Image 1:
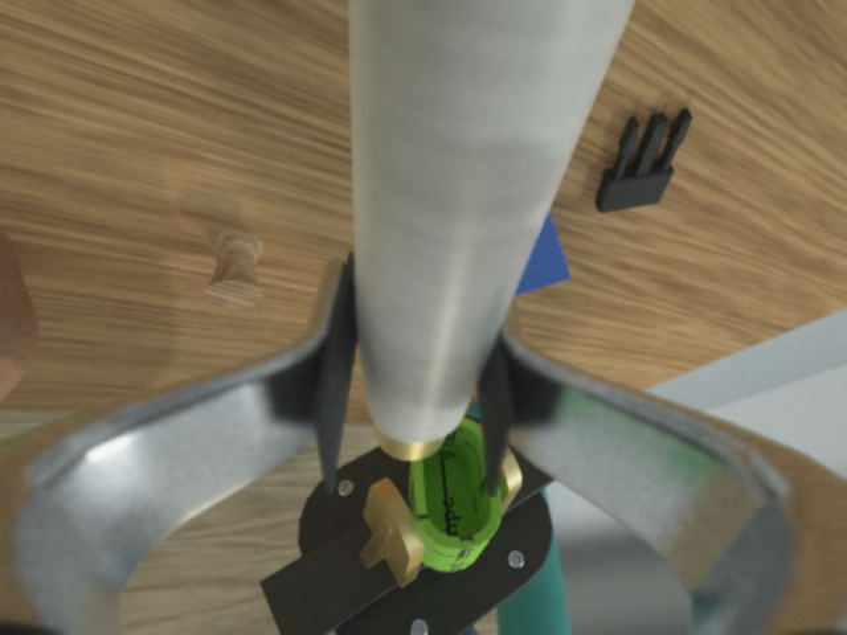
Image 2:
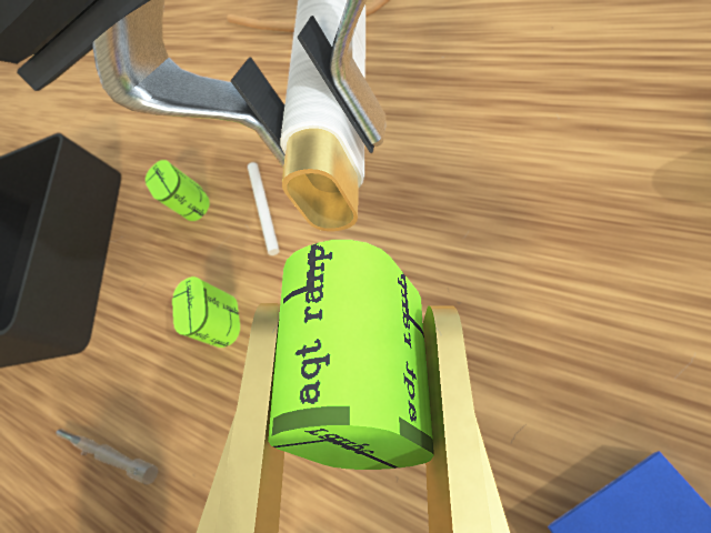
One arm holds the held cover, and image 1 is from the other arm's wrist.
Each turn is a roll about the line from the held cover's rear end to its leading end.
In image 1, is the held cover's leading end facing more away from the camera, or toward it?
toward
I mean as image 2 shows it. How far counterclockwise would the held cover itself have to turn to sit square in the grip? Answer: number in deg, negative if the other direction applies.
-27
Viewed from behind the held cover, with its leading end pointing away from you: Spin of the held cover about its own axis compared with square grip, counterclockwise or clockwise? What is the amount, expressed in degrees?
27° counterclockwise
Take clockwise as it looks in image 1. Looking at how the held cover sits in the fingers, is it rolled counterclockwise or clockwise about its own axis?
clockwise
